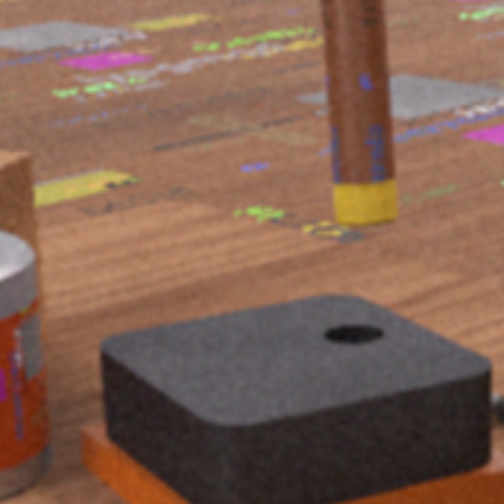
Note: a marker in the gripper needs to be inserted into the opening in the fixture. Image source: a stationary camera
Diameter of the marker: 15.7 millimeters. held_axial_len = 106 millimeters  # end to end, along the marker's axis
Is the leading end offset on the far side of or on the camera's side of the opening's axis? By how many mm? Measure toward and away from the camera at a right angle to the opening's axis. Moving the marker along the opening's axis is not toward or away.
Hard to tell from this view: somewhere between 4 mm to the camera's side and 7 mm to the far side. I'd look again from closer, or from another side.
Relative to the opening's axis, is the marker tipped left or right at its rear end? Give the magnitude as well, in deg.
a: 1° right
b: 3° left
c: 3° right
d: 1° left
b
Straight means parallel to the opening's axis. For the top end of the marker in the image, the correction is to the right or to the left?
right
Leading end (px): (367, 222)
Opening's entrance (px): (353, 334)
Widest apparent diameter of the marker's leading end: 54 px
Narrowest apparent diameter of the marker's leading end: 7 px
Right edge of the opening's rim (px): (385, 333)
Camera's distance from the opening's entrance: 47.9 cm
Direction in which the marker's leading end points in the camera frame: [0.08, 0.96, 0.27]
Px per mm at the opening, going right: 3.9
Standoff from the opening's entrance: 30 mm
